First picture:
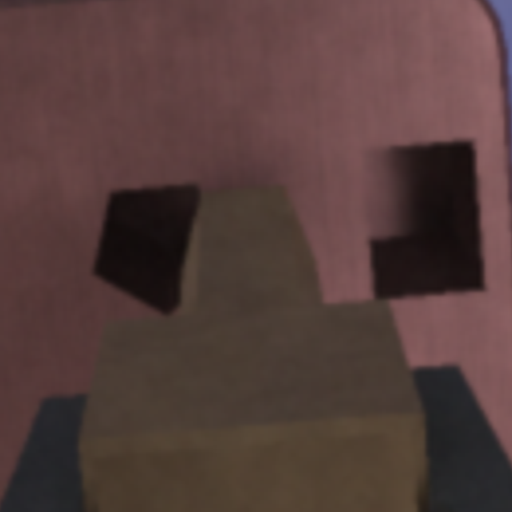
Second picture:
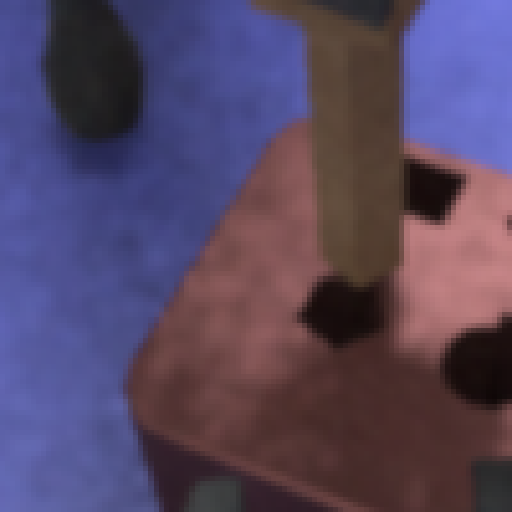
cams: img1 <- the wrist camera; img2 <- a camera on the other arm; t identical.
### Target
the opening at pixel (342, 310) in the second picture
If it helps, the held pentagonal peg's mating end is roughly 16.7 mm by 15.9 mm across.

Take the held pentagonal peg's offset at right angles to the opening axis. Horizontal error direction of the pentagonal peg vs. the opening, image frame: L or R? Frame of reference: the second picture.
R
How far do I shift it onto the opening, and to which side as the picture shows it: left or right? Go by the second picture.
5 mm to the left
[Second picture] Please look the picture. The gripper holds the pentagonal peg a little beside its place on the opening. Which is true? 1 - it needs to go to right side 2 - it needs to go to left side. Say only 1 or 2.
2
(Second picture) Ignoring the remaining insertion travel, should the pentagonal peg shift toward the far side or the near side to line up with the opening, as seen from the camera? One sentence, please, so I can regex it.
It should shift toward the near side.
